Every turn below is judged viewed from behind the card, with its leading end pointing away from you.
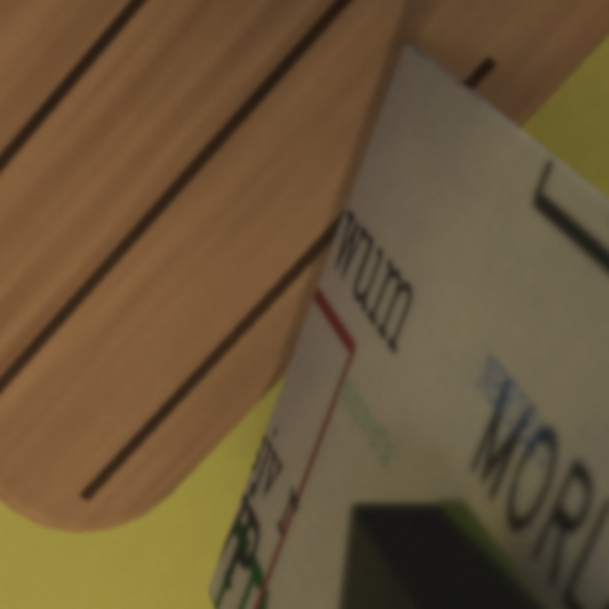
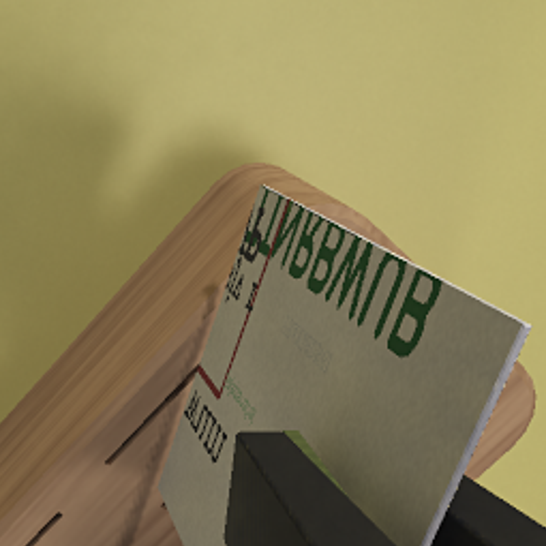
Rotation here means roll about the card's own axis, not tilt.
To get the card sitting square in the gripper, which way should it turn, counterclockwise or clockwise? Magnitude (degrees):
Counterclockwise, 13°
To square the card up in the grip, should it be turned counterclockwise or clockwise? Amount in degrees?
Counterclockwise, 13°
